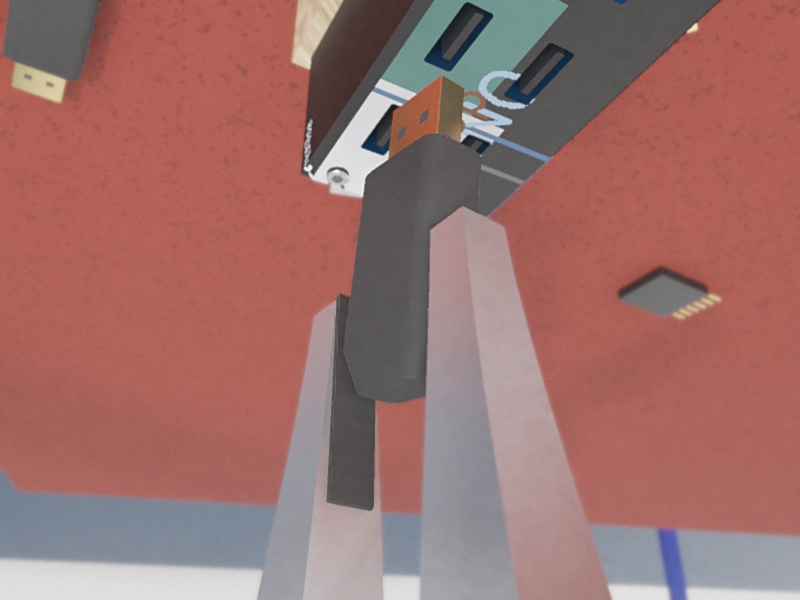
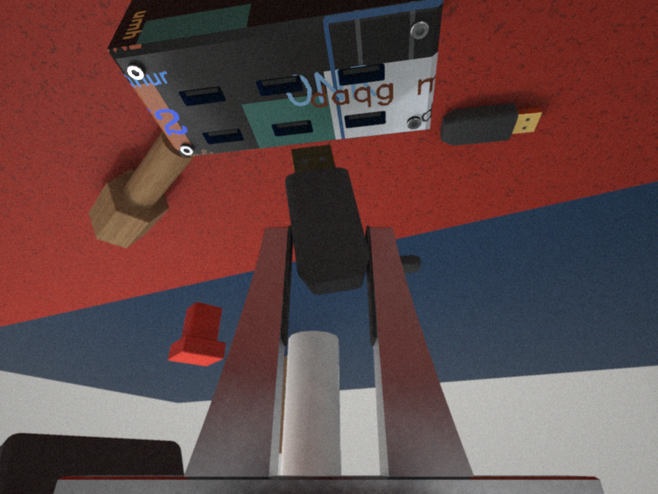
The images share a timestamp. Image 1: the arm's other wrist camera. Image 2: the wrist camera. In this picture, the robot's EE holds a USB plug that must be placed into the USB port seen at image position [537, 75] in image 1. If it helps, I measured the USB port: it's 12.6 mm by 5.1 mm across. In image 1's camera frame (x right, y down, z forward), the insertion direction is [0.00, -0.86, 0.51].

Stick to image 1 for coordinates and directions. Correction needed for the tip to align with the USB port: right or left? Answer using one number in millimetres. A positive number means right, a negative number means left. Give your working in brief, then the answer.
Tip at (427, 99), USB port at (537, 75)
Gap along the axis ≈ 8.7 mm
Pushed straight in, it lands at (426, 59)
Its miss has a component of 109.6 px left
Scale that way ≈ 6.34 px/mm
Offset = 109.6 / 6.34 = 17.3 mm
Final answer: 17.3
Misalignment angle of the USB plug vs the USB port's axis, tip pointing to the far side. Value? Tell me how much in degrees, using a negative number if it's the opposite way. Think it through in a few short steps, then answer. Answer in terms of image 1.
If it were straight, the USB plug would be seen about 44° from end-on
It's seen about 52° from end-on
Its rear end leans 52 - 44 = 8° to the far side, so its tip points to the near side
Final answer: -8
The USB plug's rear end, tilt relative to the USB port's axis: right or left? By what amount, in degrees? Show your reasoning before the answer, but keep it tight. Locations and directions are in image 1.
Tip at (427, 99)
30 mm back along its center line: (411, 279)
If it were straight, that would be at (432, 265)
The difference has a component of 24.9 px left
At about 7.45 px/mm, that's 24.9 / 7.45 = 3.3 mm
Its rear end leans asin(3.3 / 30) = 6° that way, so its tip points right
Final answer: 6 degrees left
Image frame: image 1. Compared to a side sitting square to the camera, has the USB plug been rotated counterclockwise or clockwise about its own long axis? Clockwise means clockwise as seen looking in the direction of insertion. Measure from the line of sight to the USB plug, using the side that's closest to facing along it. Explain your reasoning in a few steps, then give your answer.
Across its tip, its midline runs from (416, 93) to (439, 106)
Square to the camera, that would run from (413, 98) to (442, 100)
So it's rolled about 35° clockwise
Final answer: clockwise
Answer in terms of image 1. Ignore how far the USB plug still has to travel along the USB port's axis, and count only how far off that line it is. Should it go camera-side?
No.
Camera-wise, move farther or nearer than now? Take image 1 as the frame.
Farther
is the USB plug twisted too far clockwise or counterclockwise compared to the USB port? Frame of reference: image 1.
clockwise
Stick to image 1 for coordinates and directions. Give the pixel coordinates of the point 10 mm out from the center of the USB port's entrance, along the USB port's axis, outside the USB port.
(544, 121)
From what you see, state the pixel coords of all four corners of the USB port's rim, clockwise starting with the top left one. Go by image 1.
(550, 41), (576, 54), (526, 106), (502, 95)
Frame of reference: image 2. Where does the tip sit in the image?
(311, 151)
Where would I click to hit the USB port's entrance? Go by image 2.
(279, 86)
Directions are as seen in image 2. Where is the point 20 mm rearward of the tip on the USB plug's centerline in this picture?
(321, 203)
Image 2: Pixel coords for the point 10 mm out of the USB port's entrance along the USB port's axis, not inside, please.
(277, 110)
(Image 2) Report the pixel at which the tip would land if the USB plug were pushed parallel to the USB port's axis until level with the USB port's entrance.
(311, 131)
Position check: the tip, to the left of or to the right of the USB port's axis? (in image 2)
right
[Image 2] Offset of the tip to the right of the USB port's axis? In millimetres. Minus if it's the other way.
10.3
